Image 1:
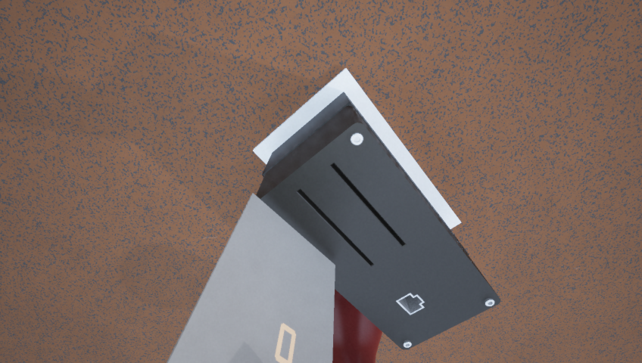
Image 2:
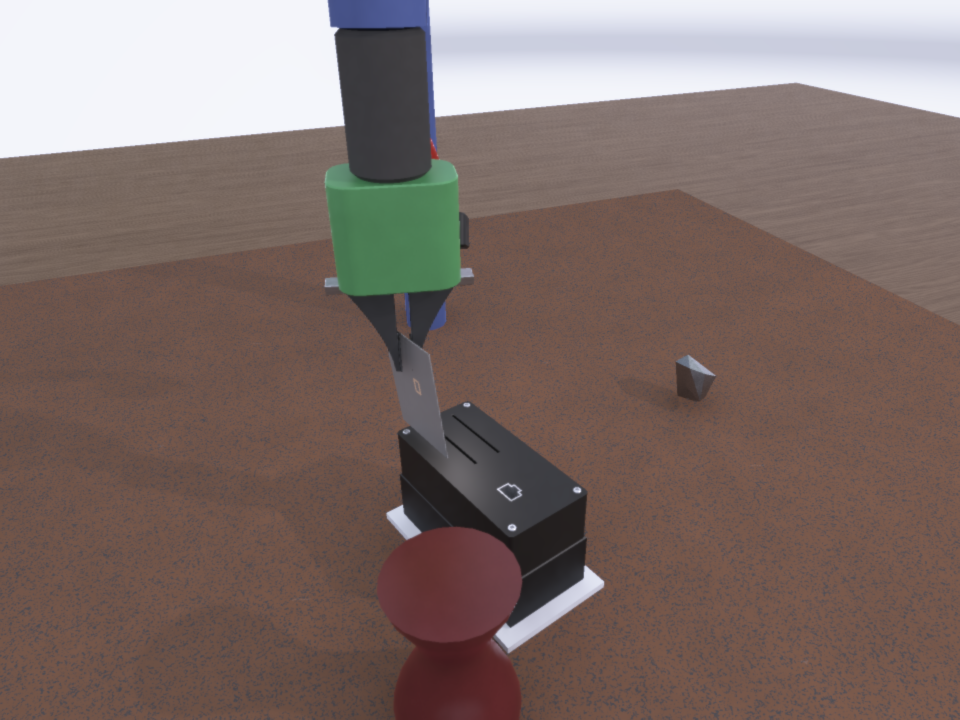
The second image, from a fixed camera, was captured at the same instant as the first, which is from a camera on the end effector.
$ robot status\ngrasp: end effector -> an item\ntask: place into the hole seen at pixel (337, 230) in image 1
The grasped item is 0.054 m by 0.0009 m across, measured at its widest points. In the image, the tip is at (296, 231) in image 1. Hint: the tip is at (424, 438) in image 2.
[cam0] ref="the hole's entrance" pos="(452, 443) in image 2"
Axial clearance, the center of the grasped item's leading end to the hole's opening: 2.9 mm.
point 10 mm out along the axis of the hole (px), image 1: (339, 243)
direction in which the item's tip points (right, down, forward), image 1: [0.07, -0.51, 0.86]
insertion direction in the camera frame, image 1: [0.00, -0.42, 0.91]
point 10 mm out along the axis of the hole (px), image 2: (451, 431)
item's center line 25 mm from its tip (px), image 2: (419, 410)
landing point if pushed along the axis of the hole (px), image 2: (425, 441)
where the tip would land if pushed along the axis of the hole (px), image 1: (297, 228)
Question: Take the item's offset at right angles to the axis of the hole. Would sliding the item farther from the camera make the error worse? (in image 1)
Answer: No
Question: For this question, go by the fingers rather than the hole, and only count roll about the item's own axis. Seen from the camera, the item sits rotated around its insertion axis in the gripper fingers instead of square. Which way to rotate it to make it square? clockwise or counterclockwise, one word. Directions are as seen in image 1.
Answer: clockwise
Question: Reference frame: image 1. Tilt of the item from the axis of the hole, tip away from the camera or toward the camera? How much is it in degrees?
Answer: 6° toward
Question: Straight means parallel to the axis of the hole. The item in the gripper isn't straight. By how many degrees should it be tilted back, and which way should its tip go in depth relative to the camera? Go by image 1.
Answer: 6°, tip away from the camera
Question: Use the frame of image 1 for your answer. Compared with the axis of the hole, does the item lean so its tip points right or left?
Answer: right
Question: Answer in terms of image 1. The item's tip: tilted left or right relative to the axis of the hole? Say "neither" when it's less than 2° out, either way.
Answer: right
